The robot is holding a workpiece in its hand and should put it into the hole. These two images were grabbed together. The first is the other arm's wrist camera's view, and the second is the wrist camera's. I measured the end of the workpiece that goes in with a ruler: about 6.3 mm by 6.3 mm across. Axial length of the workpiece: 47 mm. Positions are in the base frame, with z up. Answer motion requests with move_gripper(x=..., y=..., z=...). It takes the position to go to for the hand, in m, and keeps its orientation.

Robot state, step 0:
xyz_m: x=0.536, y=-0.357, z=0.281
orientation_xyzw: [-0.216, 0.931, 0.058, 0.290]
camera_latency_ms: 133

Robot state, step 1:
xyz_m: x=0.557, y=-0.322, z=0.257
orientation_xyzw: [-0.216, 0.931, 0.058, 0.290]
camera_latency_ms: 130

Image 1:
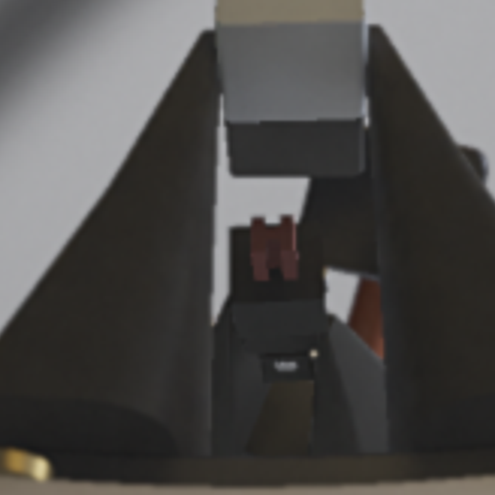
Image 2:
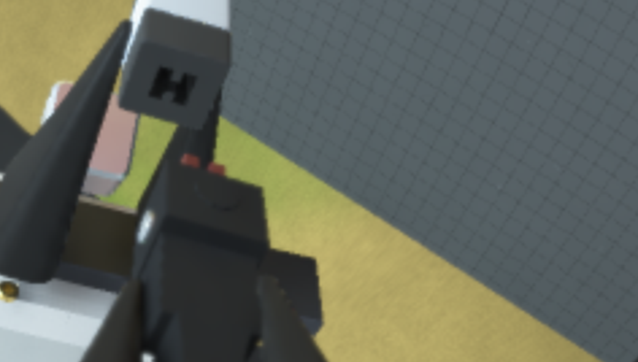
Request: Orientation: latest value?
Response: [-0.216, 0.931, 0.058, 0.290]

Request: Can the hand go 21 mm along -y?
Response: move_gripper(x=0.557, y=-0.343, z=0.257)
